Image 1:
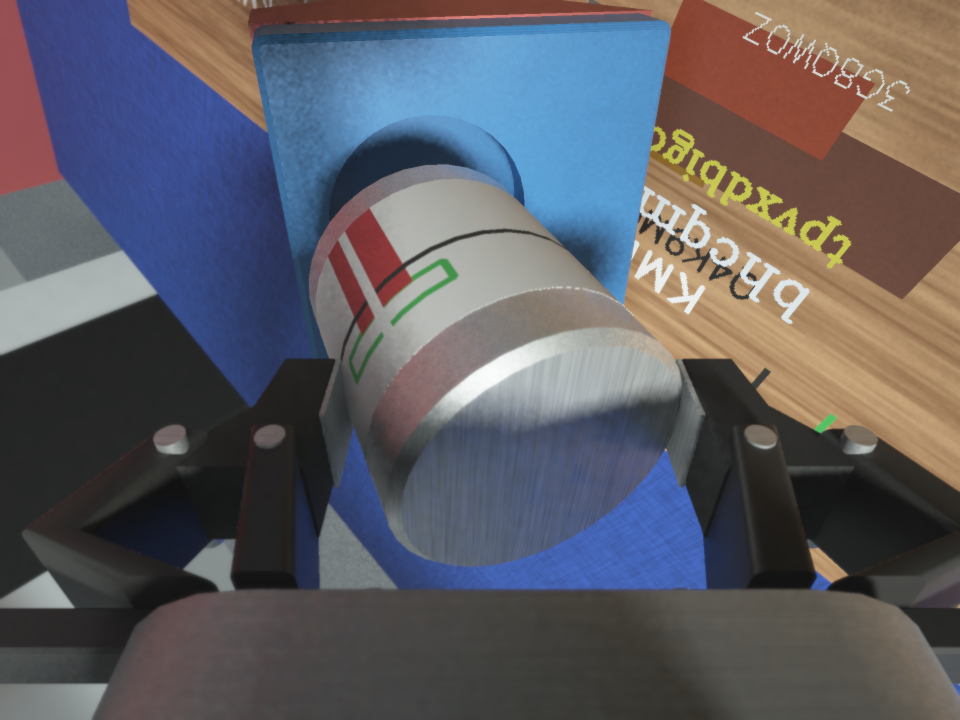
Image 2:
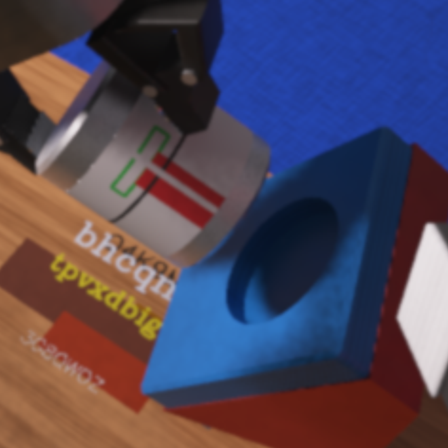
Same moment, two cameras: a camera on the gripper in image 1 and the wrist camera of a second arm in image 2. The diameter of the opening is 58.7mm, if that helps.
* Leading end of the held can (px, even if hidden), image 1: [424, 273]
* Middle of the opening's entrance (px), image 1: [430, 217]
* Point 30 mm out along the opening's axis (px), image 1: [452, 264]
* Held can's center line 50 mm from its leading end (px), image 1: [509, 408]
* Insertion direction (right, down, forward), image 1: [-0.25, -0.58, 0.77]
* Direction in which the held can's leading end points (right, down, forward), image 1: [-0.39, -0.61, 0.69]
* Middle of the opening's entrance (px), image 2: [279, 259]
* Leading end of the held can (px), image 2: [223, 206]
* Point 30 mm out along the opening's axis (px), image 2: [223, 218]
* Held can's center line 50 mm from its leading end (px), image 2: [113, 130]
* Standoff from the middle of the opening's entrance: 37.2 mm
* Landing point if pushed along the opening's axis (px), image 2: [293, 259]
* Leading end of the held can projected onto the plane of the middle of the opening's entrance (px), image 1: [400, 212]
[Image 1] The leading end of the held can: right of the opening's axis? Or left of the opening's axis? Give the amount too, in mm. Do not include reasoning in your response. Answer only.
Left, 7.4 mm
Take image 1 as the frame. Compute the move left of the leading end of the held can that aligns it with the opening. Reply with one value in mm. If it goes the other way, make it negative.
-7.4
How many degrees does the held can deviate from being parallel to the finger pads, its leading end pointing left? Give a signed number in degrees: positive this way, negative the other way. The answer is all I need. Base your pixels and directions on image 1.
23
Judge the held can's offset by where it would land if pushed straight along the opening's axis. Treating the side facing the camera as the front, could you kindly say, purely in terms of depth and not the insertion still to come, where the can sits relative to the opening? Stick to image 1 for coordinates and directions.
In front of it
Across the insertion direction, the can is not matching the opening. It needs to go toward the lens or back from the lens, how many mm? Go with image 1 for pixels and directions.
Back from the lens, 5.1 mm.
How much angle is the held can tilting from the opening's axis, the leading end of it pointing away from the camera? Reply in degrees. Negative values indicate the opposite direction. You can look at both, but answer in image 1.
-6
